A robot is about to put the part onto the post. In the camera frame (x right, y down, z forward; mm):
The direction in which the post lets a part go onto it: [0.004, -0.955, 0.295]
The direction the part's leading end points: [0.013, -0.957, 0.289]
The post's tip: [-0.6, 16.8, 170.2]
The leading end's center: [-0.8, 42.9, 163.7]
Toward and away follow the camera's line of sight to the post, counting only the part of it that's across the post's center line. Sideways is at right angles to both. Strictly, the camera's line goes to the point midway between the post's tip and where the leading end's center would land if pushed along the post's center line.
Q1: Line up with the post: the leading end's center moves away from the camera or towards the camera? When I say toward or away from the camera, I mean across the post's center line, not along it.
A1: towards

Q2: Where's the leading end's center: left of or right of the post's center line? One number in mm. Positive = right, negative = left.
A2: -0.1

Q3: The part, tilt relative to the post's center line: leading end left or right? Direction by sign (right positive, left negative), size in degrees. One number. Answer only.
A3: 1
